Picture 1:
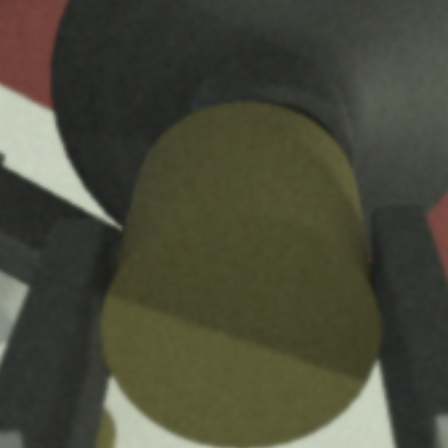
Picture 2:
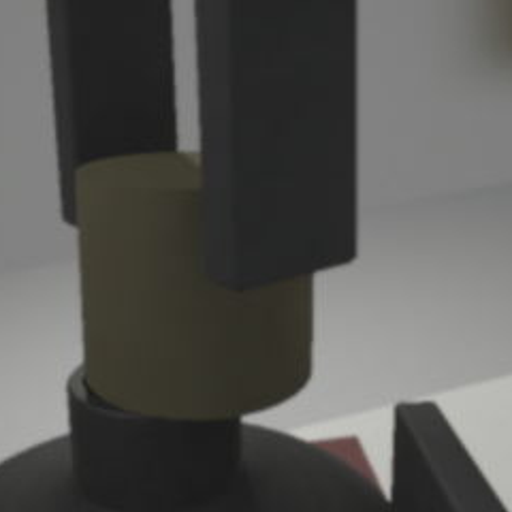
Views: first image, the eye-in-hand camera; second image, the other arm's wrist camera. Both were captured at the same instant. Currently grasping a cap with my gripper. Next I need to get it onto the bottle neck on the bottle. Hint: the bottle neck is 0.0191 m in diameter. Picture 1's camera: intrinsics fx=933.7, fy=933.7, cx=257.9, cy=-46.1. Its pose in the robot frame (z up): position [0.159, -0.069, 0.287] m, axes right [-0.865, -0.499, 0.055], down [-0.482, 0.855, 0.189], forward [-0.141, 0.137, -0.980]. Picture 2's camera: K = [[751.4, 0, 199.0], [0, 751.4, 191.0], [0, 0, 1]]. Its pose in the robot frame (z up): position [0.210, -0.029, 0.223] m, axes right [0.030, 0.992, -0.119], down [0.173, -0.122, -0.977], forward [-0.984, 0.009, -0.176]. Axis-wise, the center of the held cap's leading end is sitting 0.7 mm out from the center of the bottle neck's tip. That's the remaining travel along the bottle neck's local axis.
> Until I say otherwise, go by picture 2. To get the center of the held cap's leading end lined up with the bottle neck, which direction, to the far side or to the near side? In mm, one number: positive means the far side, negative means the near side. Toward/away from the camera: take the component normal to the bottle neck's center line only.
+0.3

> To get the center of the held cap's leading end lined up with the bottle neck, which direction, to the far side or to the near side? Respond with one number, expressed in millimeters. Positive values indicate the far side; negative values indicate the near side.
+0.3

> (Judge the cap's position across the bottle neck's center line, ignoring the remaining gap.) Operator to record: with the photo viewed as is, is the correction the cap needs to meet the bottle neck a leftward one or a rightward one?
Leftward

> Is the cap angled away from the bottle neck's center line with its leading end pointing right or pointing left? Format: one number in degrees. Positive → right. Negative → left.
-1
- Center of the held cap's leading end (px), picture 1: (246, 203)
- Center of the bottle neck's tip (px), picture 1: (270, 166)
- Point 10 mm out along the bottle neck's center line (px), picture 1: (272, 215)
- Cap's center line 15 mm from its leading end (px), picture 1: (242, 286)
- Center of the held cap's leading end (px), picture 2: (198, 367)
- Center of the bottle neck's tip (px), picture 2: (154, 374)
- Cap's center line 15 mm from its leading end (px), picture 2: (196, 233)
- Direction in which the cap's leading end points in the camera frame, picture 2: [0.01, 0.98, 0.19]
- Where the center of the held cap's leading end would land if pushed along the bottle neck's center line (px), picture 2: (198, 373)
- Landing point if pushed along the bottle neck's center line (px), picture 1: (246, 199)
